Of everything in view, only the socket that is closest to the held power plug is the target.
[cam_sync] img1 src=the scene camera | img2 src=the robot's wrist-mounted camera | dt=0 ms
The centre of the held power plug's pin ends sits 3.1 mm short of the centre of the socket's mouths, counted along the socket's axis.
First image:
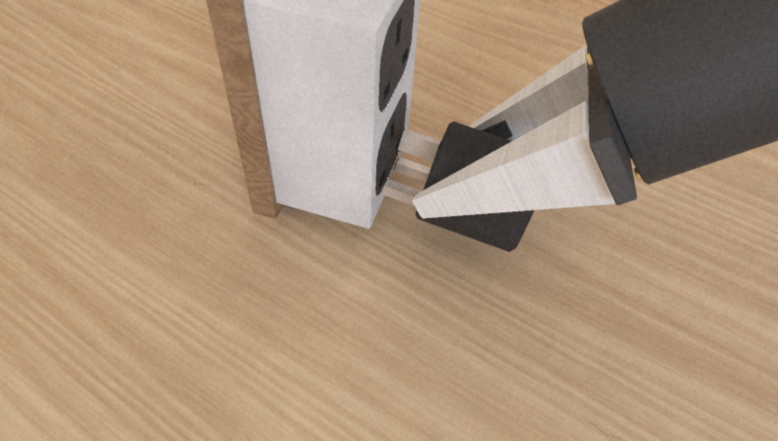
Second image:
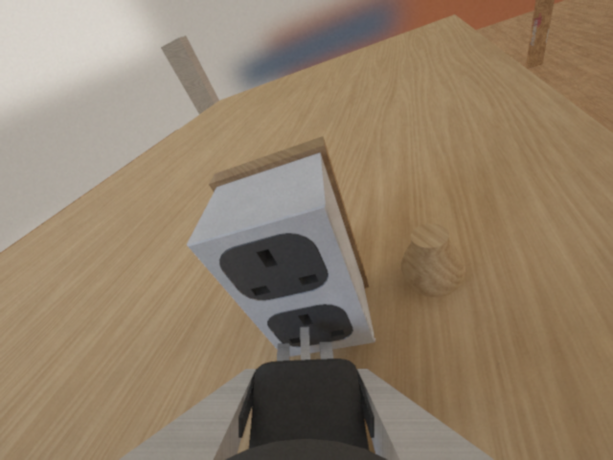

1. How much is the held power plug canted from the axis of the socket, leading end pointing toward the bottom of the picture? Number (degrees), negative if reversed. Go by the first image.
-4.8
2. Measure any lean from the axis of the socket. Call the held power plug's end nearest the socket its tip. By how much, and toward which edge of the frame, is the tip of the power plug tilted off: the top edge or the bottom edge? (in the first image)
4.8° toward the top edge
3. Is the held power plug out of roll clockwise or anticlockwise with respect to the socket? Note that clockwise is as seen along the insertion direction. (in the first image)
clockwise
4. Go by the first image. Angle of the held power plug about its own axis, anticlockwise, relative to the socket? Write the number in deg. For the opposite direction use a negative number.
-19.3
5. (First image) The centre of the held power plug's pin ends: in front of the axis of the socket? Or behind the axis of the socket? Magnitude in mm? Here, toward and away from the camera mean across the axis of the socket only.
1.8 mm in front
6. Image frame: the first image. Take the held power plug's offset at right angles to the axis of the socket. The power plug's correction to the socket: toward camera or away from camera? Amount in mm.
Away from camera, 1.8 mm.
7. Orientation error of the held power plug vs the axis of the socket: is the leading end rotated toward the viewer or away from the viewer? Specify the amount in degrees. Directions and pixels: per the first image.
5.0° toward
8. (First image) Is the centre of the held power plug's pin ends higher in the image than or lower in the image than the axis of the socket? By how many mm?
3.6 mm lower
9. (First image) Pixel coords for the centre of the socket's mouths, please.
(391, 144)
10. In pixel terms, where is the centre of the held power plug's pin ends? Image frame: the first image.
(395, 154)
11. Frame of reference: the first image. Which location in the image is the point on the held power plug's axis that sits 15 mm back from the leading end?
(430, 166)
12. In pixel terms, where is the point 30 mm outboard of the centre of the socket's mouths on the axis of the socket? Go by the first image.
(462, 162)
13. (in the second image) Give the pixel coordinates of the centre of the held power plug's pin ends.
(304, 336)
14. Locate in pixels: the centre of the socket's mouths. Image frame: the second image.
(310, 327)
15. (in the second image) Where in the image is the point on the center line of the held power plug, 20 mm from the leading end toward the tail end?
(306, 380)
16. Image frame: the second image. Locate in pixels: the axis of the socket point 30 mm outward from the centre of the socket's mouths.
(311, 394)
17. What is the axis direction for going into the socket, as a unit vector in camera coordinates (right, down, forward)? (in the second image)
[0.00, -0.63, 0.78]
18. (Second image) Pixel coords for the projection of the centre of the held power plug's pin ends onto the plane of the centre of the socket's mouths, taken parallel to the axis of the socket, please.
(304, 330)
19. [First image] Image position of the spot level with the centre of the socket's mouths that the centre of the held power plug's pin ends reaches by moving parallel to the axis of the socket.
(388, 152)
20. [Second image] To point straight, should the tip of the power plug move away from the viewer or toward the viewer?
away
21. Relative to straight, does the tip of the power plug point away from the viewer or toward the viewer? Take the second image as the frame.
toward
